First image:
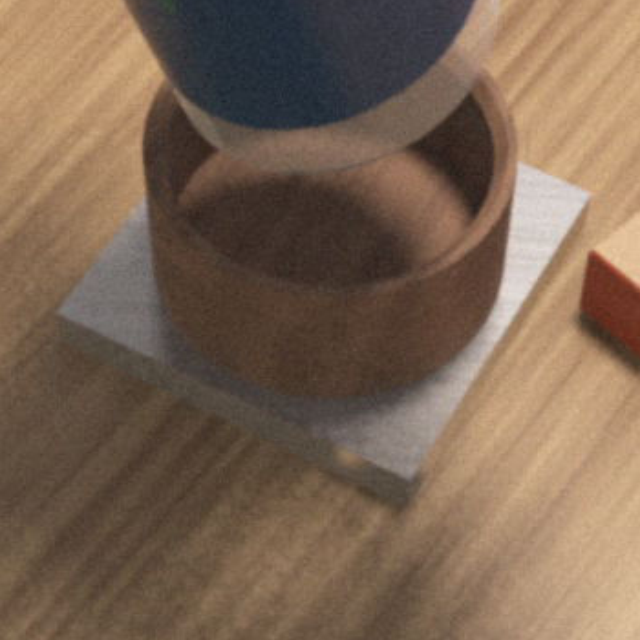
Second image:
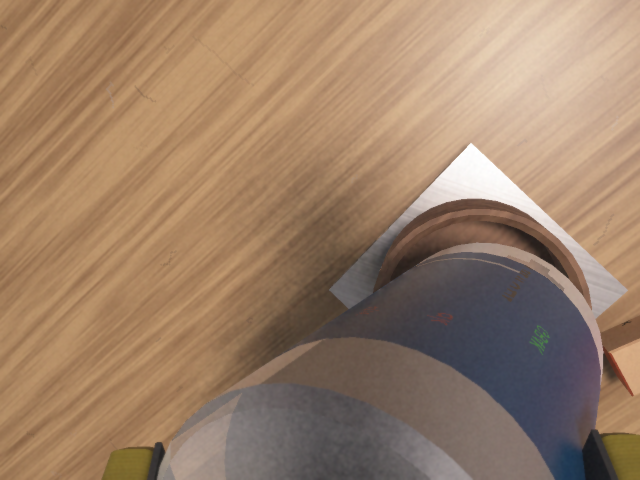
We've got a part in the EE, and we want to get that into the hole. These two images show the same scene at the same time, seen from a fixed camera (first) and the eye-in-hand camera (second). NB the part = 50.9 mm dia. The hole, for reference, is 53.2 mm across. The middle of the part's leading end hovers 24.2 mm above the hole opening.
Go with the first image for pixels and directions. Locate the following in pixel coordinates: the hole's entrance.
(330, 144)
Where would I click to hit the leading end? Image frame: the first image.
(336, 38)
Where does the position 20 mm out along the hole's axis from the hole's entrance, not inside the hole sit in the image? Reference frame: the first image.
(331, 58)
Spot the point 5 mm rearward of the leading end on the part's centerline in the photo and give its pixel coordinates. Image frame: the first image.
(328, 18)
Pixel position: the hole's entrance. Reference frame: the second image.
(477, 315)
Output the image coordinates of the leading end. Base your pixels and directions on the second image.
(488, 344)
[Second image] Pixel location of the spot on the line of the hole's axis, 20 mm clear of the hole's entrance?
(483, 338)
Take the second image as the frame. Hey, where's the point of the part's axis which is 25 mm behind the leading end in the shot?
(461, 384)
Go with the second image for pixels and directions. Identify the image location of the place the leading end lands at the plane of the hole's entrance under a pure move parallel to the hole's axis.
(480, 315)
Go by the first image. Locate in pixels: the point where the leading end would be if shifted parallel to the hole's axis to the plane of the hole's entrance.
(334, 143)
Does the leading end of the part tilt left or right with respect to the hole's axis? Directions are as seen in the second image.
right
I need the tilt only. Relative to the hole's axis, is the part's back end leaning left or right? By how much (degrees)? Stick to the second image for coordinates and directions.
17 degrees left
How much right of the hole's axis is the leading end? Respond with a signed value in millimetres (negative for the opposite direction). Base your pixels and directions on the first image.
1
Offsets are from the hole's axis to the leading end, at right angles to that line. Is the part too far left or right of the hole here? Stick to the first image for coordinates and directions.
right
